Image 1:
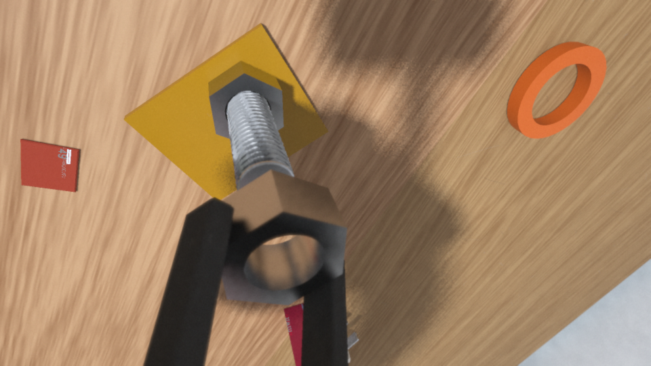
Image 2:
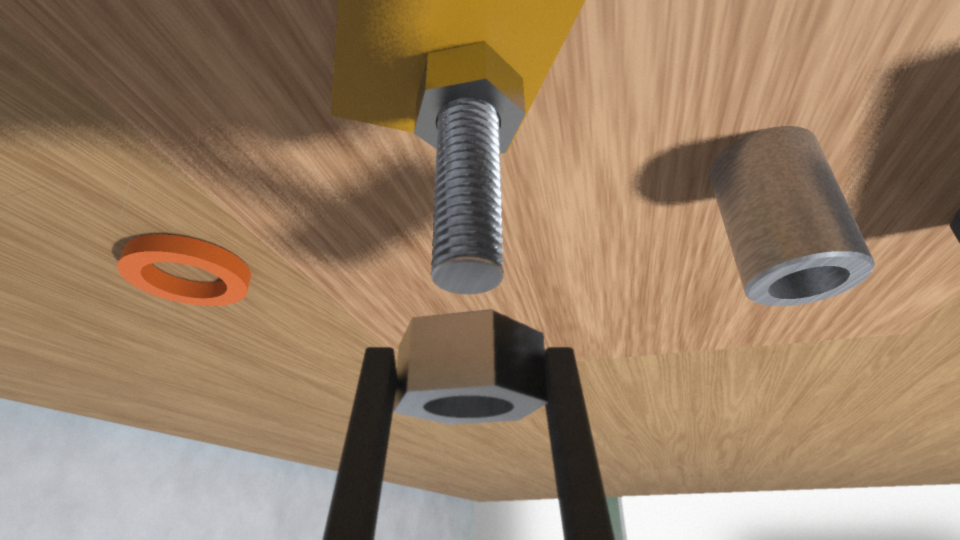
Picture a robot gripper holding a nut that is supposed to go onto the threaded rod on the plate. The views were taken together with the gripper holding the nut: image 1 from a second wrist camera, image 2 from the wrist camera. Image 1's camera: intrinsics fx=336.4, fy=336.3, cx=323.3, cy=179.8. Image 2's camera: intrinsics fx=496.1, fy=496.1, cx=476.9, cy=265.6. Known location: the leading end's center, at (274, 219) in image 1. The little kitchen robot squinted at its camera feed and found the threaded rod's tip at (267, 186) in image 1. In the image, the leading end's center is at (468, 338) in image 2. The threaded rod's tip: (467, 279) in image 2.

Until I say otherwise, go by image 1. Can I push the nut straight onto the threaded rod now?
Yes. It's lined up and straight, so guide it straight on.
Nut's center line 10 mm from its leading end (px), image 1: (282, 251)
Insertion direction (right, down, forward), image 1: [-0.28, -0.59, 0.76]
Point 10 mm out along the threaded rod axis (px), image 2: (467, 322)
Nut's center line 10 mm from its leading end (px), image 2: (468, 388)
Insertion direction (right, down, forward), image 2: [0.00, -0.87, 0.50]
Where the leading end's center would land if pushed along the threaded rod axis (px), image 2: (469, 279)
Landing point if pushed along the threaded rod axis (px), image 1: (266, 185)
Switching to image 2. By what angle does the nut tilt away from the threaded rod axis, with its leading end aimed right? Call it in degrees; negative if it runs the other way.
-0.1
